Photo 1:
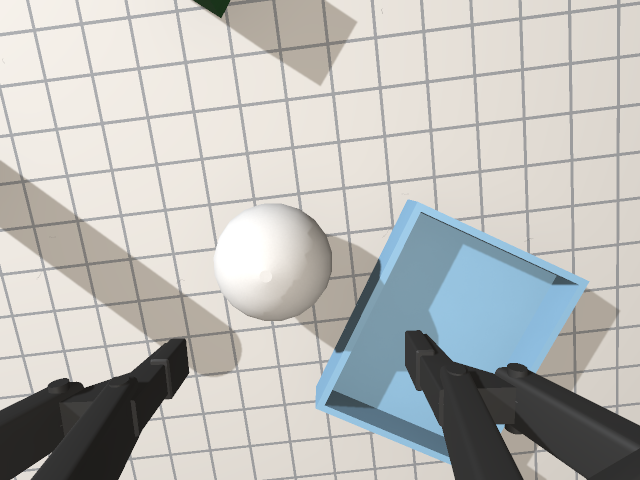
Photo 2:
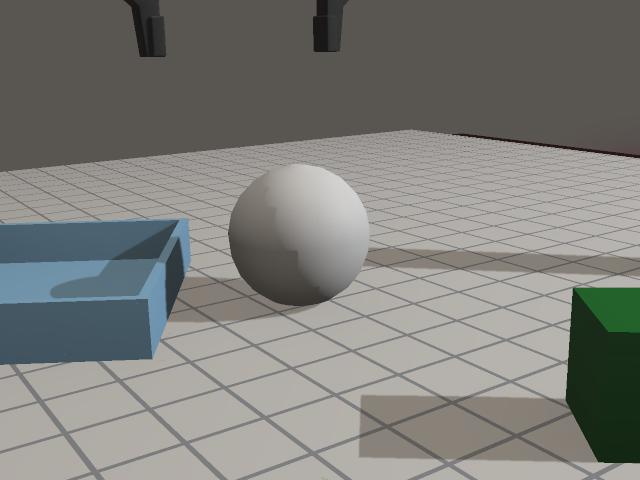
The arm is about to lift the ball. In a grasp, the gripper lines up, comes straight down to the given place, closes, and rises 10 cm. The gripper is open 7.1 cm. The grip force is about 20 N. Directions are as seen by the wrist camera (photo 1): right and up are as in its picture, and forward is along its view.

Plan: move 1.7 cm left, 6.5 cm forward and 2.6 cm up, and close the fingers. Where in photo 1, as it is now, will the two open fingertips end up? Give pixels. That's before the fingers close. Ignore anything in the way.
(200, 263) and (342, 258)

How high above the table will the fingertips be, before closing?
3.8 cm

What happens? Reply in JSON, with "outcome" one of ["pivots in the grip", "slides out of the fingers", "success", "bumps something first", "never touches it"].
{"outcome": "success"}

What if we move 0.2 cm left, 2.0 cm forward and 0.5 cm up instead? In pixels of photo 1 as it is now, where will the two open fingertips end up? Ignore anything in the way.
(200, 326) and (386, 320)

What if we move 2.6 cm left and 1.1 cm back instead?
(88, 366) and (324, 358)
